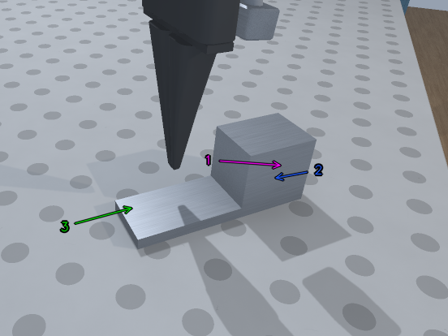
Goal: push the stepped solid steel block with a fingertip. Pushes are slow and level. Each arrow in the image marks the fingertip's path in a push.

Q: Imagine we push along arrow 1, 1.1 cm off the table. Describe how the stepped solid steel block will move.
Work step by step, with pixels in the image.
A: The push goes from (219, 160) to (279, 165).
In the image, it goes mostly right.
The center of mass is at (244, 171). Projected to the push's height, it's at (242, 185).
The push's line passes above the center of mass.
Pushing right, above the center of mass, turns it clockwise.
Answer: It slides, and turns clockwise by about 15° (seen from above).
